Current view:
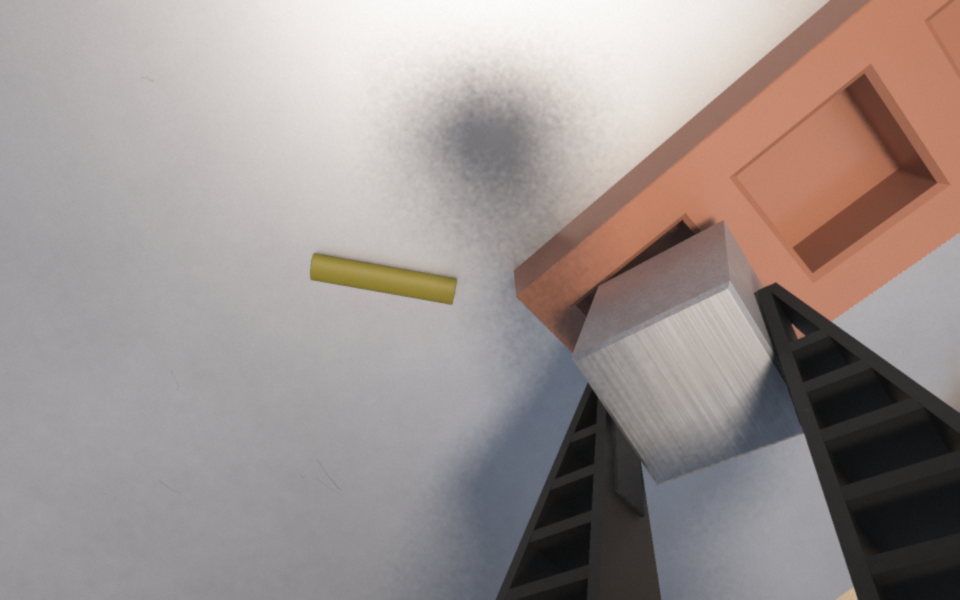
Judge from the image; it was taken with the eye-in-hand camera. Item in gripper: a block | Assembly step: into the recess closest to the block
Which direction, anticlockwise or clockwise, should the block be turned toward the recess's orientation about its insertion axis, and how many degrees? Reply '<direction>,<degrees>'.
anticlockwise,7
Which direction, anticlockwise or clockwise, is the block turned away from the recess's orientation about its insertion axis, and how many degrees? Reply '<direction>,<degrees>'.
clockwise,7
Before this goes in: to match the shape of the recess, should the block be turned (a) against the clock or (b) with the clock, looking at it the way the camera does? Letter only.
a
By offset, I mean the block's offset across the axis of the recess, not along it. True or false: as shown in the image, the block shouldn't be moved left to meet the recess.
False
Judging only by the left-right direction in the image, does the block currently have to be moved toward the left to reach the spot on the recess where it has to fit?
Yes
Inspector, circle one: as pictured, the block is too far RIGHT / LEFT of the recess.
Right
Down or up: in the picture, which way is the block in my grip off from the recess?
up
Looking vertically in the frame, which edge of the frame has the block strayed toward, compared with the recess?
The top edge
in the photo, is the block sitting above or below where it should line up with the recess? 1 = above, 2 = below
1
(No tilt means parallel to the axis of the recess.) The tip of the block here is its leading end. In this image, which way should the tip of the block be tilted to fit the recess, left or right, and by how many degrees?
Left, 16 degrees
